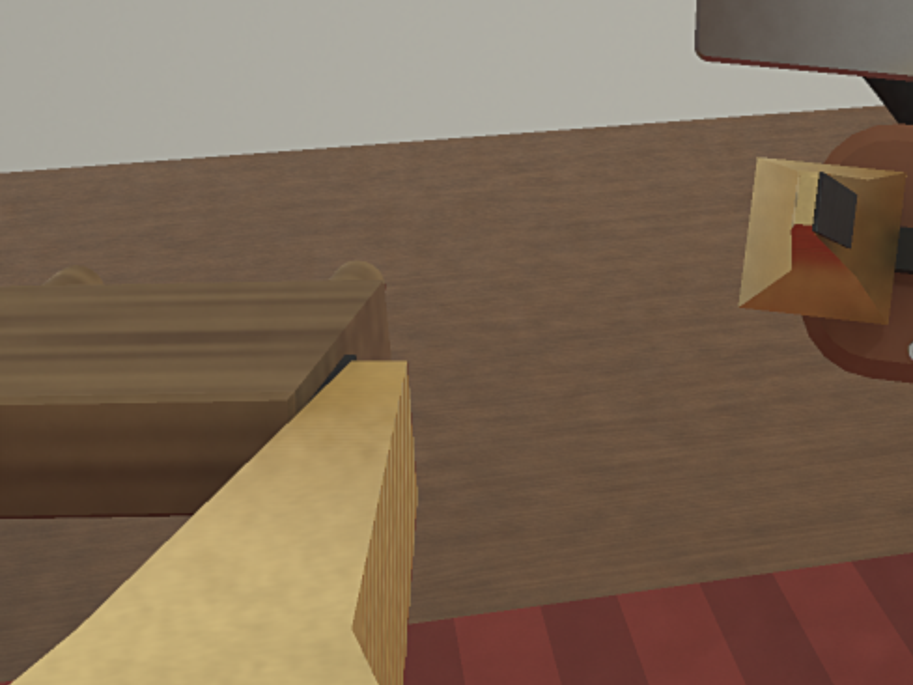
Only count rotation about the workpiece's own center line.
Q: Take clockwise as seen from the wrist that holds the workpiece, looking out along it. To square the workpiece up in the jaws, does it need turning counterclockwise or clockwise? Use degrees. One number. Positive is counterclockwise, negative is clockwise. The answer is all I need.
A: -1.0

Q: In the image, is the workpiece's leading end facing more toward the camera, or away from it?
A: away
